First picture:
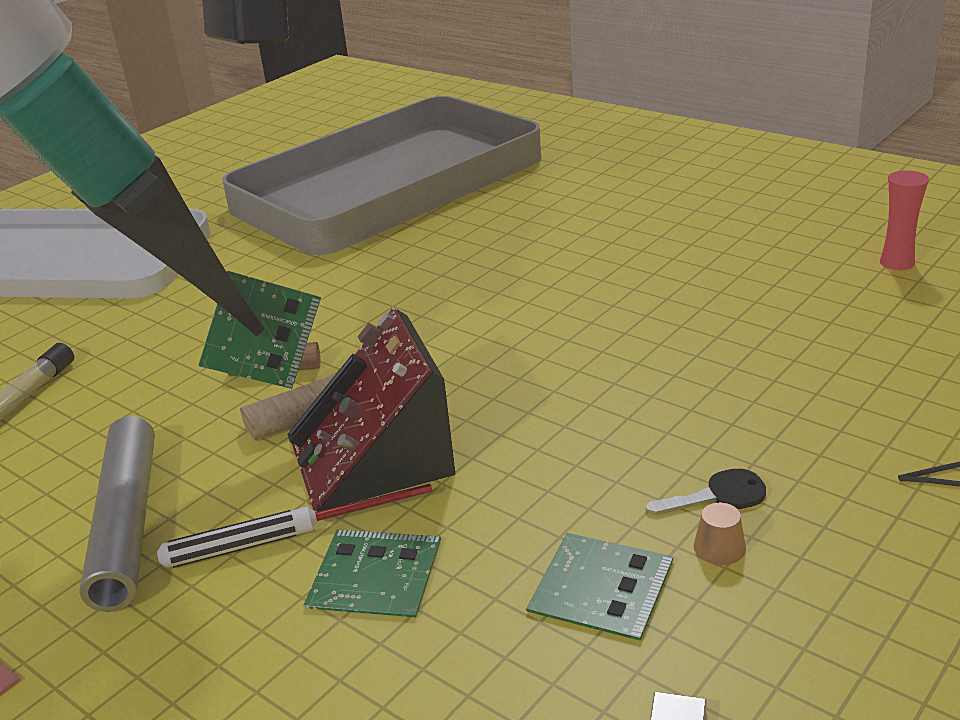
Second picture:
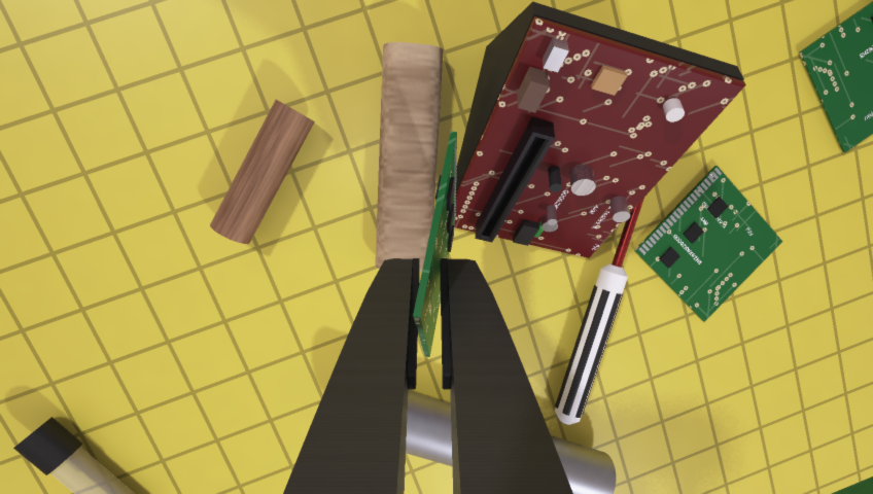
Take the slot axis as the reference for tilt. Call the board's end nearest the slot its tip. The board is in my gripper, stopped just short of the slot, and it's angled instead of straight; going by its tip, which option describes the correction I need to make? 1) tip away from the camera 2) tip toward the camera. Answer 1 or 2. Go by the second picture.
1
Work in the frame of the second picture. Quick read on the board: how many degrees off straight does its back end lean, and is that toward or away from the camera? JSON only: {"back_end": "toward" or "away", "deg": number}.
{"back_end": "away", "deg": 14.7}
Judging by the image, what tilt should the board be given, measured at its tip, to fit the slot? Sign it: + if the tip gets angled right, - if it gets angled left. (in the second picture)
-7.3°
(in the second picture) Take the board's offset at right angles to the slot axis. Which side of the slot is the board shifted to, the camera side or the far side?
The camera side, 19.3 mm.
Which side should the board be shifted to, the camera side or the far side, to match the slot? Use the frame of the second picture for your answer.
The far side, 19.3 mm.
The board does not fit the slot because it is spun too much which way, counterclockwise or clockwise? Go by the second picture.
counterclockwise
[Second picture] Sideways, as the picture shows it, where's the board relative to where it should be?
Too far left
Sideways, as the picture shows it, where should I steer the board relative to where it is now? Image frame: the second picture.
Further right
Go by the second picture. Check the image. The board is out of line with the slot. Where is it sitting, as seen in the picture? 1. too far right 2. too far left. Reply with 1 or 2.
2
